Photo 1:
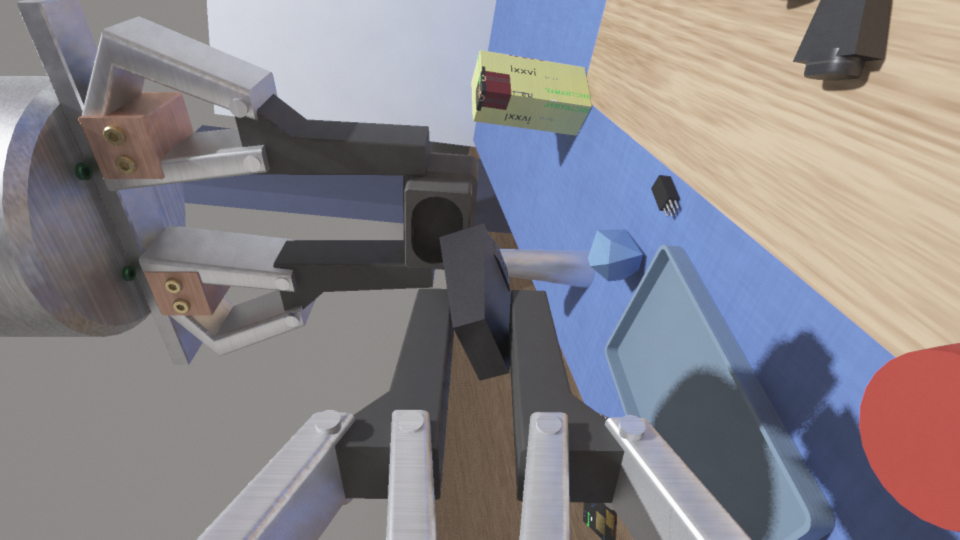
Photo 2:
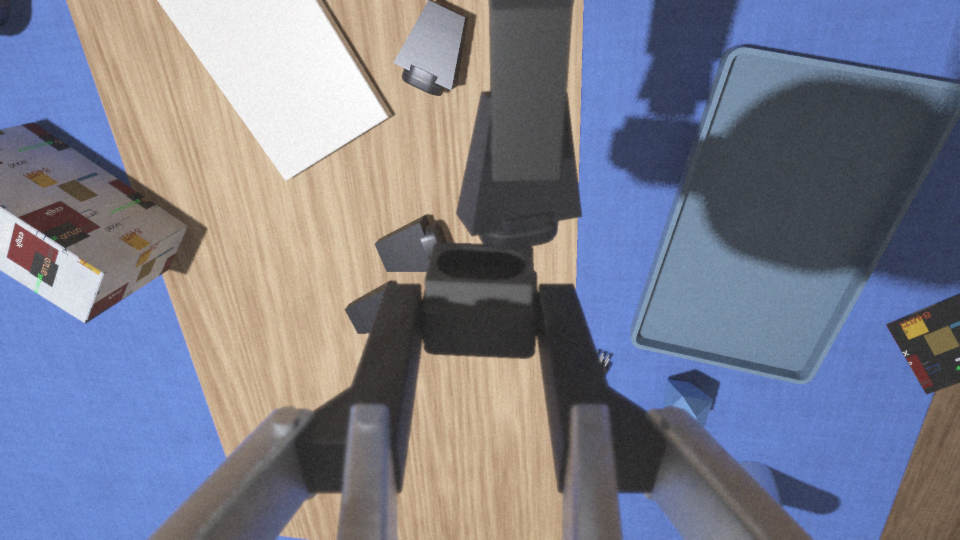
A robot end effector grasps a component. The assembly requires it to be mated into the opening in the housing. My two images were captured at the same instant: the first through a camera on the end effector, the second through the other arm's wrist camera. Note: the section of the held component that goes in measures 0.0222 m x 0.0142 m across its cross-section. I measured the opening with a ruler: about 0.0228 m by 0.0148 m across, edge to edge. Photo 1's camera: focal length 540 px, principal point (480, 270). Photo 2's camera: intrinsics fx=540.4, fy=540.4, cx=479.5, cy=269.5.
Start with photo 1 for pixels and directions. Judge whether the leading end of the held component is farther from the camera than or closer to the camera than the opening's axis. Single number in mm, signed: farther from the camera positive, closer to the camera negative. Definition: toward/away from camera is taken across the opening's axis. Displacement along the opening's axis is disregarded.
9
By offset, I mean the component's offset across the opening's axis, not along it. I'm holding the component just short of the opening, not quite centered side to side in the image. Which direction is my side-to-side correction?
Leftward.
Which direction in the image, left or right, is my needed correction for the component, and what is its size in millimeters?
Left, 13 mm
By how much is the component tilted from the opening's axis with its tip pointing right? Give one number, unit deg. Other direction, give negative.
-1
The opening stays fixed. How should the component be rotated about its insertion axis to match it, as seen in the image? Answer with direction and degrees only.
clockwise 24 degrees
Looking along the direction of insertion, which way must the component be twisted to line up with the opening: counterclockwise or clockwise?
clockwise
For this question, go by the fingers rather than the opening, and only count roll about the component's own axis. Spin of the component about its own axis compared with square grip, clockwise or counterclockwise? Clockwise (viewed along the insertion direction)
counterclockwise
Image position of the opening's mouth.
(436, 232)
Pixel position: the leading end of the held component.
(480, 262)
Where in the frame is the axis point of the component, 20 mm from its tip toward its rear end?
(481, 303)
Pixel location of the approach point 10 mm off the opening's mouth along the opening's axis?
(433, 250)
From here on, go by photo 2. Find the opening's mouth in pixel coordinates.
(481, 262)
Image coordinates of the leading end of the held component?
(517, 235)
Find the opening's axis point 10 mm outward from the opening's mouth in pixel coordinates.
(481, 228)
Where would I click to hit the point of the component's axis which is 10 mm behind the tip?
(519, 202)
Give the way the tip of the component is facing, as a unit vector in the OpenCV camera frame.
[0.00, 0.84, 0.55]
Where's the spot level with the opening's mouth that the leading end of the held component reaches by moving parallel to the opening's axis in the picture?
(517, 236)
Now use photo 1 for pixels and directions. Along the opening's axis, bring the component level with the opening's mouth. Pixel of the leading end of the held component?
(480, 261)
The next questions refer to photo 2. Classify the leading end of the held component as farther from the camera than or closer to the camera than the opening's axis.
farther
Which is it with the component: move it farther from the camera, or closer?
Move it closer to the camera, 13 mm.
